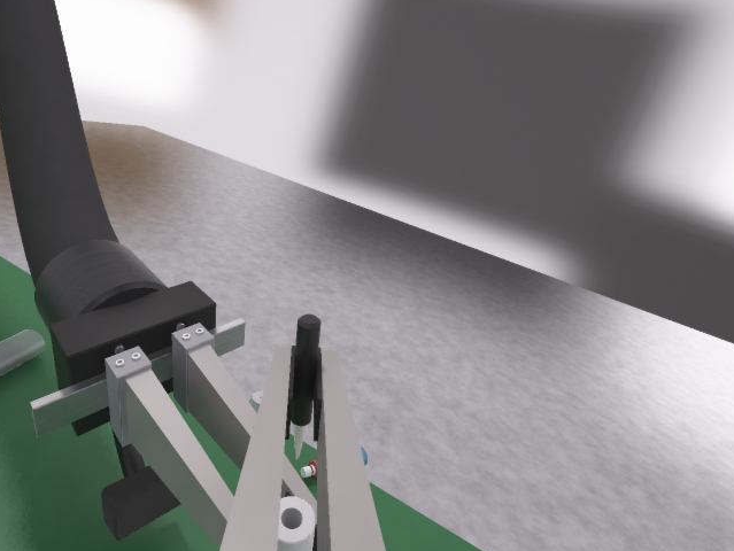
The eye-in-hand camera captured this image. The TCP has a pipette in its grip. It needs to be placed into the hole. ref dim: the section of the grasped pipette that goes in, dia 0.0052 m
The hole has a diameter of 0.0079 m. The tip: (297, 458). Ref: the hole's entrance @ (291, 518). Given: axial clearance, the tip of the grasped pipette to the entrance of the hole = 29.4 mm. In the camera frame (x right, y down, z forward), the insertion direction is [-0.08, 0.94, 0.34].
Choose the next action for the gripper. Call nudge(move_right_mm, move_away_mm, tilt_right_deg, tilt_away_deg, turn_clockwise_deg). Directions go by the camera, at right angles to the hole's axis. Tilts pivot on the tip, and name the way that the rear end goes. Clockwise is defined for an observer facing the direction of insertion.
nudge(0.0, 0.0, 0, 0, 0)
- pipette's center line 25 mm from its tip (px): (302, 400)
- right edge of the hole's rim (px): (302, 519)
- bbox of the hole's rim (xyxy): [281, 507, 302, 529]
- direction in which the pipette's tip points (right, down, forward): [-0.08, 0.94, 0.34]
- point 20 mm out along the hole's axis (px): (295, 478)
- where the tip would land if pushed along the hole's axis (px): (291, 518)
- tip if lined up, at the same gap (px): (297, 458)
